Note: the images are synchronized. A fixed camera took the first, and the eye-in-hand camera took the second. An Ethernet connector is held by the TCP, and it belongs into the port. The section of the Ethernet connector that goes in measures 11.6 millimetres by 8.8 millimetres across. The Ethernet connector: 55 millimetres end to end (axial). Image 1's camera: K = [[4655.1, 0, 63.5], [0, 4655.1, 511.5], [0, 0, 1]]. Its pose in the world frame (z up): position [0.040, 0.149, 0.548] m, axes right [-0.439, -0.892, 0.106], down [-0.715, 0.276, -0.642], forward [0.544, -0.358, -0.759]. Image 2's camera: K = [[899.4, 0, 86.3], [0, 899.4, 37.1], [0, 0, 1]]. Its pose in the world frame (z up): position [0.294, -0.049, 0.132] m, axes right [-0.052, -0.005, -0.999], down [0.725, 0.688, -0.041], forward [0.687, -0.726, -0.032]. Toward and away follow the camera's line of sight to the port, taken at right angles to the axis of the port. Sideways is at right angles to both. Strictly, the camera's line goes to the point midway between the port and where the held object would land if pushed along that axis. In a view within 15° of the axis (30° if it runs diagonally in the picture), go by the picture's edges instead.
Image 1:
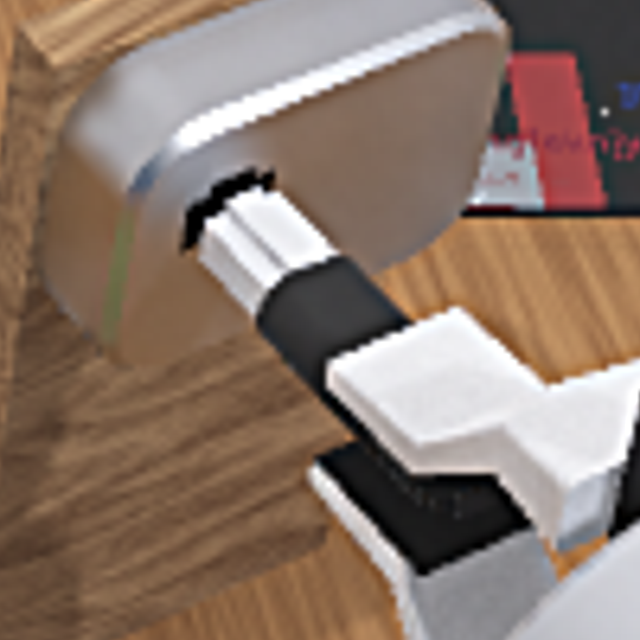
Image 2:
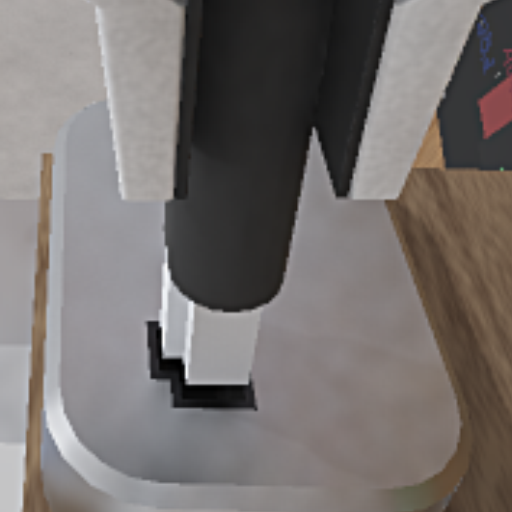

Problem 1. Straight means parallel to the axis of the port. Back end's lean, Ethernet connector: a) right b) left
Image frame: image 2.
b
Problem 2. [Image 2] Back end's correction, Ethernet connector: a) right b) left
a
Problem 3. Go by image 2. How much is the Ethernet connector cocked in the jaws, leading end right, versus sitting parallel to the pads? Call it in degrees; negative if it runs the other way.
0
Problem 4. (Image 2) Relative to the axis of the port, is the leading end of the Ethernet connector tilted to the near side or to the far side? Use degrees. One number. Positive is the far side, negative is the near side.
+2
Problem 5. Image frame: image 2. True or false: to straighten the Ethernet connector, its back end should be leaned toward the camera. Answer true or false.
false
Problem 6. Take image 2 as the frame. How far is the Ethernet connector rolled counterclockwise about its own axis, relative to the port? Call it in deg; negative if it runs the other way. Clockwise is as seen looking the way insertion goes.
0
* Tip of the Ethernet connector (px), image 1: [237, 224]
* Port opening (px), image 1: [227, 211]
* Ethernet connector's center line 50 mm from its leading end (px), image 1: [465, 466]
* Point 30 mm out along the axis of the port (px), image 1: [361, 361]
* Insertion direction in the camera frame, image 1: [-0.55, -0.67, 0.49]
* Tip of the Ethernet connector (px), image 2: [211, 339]
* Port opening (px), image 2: [207, 351]
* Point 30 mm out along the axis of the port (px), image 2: [249, 159]
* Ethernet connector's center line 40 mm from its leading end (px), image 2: [245, 56]
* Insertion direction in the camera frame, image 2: [-0.05, 0.81, 0.59]
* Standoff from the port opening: 2.5 mm
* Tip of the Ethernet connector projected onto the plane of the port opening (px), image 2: [208, 352]
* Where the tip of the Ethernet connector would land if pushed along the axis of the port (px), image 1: [226, 211]
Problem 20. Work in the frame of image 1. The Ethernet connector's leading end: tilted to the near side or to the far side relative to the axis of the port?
Far side
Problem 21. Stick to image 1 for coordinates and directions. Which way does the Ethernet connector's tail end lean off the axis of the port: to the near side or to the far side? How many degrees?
Near side, 3°
